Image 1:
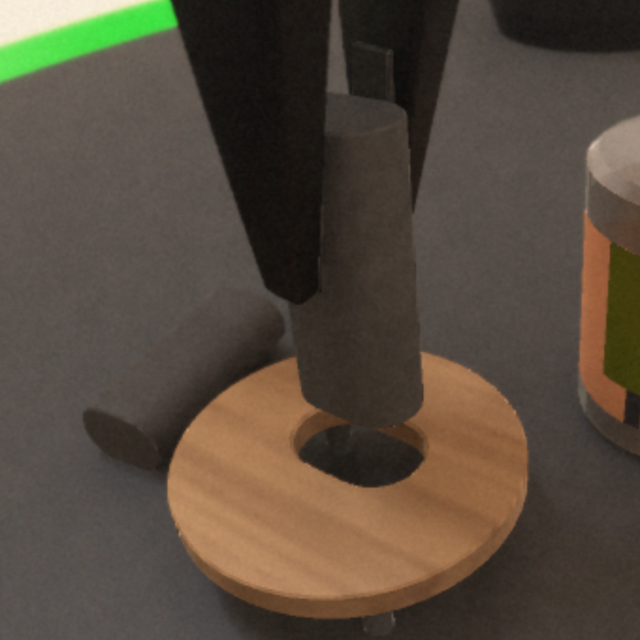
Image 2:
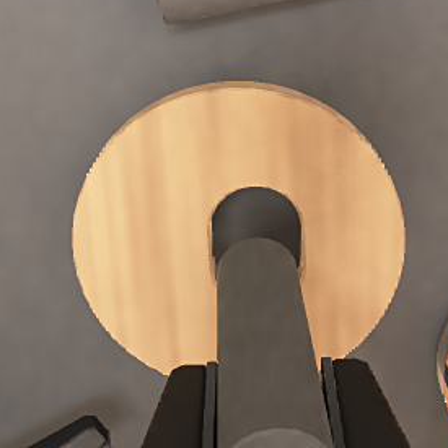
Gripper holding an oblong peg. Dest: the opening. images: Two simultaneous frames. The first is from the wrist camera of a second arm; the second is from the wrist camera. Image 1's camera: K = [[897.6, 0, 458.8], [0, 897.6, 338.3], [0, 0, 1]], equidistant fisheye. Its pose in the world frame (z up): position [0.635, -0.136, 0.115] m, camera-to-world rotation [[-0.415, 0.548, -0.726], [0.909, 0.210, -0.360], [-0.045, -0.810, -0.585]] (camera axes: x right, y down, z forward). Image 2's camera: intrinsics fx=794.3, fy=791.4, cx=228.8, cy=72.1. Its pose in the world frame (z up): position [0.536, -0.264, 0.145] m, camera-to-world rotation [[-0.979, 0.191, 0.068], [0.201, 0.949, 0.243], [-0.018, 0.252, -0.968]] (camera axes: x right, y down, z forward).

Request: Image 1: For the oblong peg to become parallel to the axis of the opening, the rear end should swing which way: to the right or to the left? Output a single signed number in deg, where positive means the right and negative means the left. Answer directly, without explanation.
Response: -1.3
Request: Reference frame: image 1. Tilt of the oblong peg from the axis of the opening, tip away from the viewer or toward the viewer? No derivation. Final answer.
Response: Toward
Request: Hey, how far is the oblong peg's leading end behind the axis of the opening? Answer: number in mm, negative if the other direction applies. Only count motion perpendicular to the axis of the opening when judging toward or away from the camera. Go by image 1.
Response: -1.7
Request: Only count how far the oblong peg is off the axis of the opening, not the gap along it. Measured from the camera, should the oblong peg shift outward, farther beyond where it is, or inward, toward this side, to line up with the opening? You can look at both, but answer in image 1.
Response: Outward
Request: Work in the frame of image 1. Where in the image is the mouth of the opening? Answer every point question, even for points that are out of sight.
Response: [357, 441]
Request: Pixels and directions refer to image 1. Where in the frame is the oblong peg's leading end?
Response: [361, 394]
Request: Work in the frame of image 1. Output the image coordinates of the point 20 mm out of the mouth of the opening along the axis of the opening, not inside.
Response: [342, 342]
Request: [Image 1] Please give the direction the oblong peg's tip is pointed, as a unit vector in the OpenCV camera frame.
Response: [0.03, 0.83, 0.56]
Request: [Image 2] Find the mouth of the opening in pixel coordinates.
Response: [256, 248]
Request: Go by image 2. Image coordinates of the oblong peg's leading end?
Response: [258, 293]
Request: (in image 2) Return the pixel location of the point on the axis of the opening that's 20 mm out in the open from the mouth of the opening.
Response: [258, 310]
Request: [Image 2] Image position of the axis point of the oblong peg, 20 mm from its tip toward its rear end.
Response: [265, 367]
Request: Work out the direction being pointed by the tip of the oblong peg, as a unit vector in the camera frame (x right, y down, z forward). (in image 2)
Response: [-0.02, -0.25, 0.97]
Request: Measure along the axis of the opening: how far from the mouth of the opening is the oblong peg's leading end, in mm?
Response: 11.0 mm
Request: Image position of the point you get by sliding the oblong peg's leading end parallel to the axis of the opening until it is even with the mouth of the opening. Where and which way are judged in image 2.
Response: [257, 261]
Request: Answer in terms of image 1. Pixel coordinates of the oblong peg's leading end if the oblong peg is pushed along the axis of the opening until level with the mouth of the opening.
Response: [369, 447]
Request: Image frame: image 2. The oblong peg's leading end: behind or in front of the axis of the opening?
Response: Behind
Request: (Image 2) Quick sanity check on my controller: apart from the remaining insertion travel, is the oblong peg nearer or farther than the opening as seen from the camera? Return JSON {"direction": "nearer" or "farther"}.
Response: {"direction": "farther"}
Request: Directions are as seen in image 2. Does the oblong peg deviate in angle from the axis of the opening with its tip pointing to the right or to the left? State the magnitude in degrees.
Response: 2.0° left
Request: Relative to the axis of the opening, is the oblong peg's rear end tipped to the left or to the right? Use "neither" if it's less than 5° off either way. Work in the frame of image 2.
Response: neither
